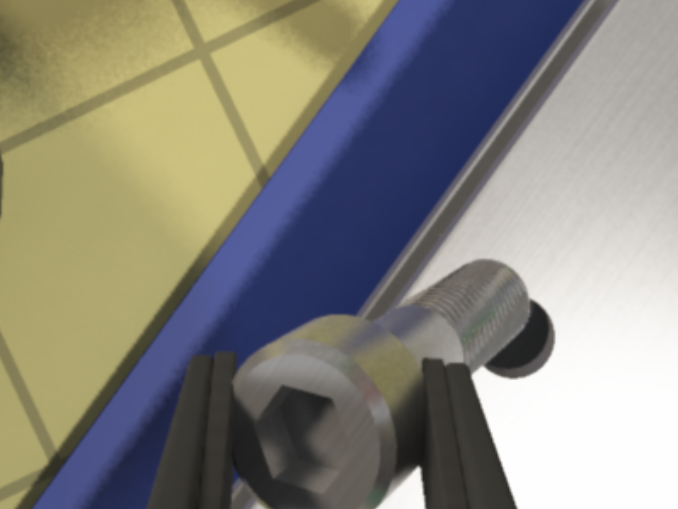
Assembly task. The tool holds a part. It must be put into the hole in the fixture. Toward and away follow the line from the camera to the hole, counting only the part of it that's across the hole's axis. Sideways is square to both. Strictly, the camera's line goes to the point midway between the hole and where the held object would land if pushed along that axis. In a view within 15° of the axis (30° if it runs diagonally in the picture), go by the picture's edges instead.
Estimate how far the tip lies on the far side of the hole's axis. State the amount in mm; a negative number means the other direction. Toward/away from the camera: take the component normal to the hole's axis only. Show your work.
Tip at [490, 299], hole at [512, 336]
Gap along the axis ≈ 20.4 mm
Pushed straight in, it lands at [468, 261]
Its miss has a component of 87.6 px toward the camera
Scale that way ≈ 7.67 px/mm
Offset = 87.6 / 7.67 = 11.4 mm
Answer: -11.4

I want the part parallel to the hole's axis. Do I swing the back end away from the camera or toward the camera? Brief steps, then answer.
Tip at [490, 299]
50 mm back along its center line: [312, 431]
If it were straight, that would be at [581, 457]
The difference has a component of 134.5 px toward the camera
At about 12.66 px/mm, that's 134.5 / 12.66 = 10.6 mm
Its back end leans asin(10.6 / 50) = 12° that way, so its tip points away from the camera
Answer: Away
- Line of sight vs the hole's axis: 17°
